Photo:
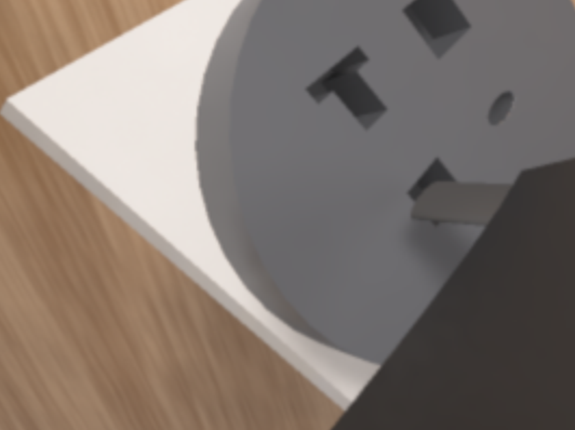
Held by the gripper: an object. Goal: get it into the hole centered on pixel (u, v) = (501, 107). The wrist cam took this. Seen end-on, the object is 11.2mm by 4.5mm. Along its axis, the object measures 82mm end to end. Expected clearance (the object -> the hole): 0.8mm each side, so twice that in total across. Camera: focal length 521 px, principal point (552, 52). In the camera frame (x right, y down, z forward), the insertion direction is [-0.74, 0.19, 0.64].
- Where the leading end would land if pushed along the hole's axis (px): (405, 199)
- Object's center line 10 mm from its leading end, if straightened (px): (454, 199)
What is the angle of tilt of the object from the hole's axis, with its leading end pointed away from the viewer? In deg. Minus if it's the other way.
-10
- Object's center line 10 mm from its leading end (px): (460, 201)
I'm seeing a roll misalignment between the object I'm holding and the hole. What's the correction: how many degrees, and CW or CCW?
8° CCW
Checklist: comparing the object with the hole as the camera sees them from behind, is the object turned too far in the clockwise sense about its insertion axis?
Yes
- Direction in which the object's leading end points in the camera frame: [-0.85, 0.10, 0.51]
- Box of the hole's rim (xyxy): [488, 91, 514, 125]
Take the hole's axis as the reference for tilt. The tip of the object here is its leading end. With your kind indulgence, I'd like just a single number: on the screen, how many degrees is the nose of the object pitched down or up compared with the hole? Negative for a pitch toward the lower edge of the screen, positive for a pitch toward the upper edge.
+4°
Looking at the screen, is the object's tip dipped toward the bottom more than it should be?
No
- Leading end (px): (425, 199)
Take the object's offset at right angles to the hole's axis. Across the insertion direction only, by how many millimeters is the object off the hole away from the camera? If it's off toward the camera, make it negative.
-32 mm
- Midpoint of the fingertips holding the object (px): (573, 199)
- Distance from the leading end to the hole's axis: 38 mm
